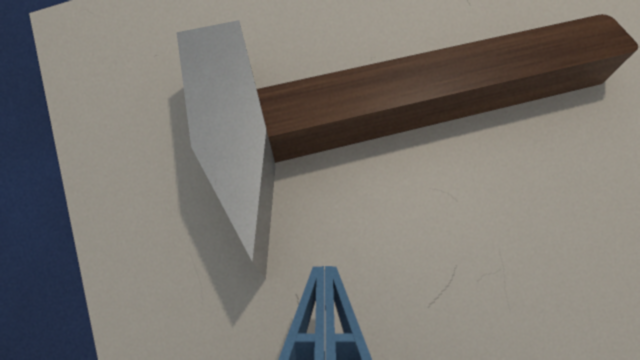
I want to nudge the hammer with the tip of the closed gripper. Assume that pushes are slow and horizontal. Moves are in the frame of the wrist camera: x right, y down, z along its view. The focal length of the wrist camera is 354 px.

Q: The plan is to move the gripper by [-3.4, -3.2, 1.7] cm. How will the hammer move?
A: It slides, and turns clockwise by about 20° (seen from above).

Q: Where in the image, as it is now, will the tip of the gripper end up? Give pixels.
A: [223, 167]

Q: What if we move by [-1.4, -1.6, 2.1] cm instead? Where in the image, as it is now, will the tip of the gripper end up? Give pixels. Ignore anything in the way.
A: [284, 213]

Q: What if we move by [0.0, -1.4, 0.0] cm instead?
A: [324, 227]

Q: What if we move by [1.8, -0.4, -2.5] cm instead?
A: [406, 288]
